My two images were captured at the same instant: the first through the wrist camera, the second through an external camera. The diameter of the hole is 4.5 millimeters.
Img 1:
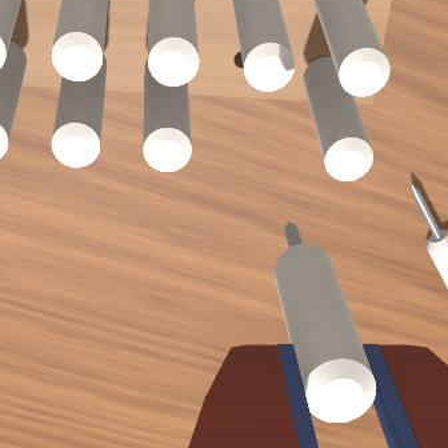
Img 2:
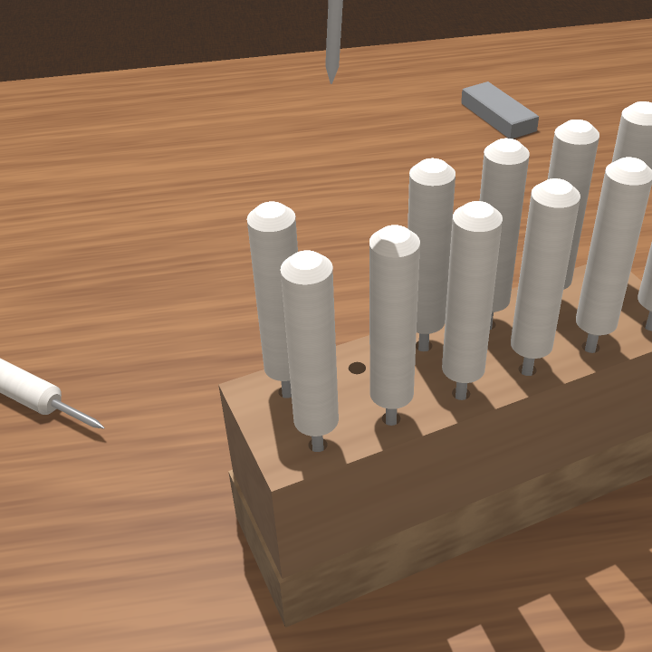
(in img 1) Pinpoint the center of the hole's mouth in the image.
[242, 59]

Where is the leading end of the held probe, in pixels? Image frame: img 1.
[289, 222]

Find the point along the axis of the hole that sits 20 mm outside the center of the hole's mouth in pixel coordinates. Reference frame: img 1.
[248, 92]

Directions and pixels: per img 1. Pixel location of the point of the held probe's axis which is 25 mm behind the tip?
[304, 273]

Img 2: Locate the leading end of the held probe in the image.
[331, 83]

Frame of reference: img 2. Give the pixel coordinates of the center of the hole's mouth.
[357, 368]

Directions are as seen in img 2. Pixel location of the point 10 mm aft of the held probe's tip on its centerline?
[333, 37]

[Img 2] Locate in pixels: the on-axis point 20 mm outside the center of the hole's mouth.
[356, 308]

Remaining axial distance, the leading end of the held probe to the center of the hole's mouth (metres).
0.078 m

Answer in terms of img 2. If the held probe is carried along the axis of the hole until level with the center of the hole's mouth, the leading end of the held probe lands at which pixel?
[341, 370]

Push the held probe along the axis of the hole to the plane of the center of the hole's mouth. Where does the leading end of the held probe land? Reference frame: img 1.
[258, 64]

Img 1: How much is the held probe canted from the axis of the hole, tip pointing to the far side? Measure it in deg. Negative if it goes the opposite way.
9

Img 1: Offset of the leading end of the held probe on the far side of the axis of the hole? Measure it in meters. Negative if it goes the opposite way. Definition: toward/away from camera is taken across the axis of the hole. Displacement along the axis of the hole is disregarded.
0.002

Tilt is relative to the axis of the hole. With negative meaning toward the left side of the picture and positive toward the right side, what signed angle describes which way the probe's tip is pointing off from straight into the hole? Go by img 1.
-2°

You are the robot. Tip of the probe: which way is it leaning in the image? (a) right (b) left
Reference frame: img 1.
b

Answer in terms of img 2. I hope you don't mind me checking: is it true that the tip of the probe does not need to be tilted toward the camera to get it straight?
No

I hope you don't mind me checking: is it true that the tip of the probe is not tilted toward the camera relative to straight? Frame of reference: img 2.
Yes
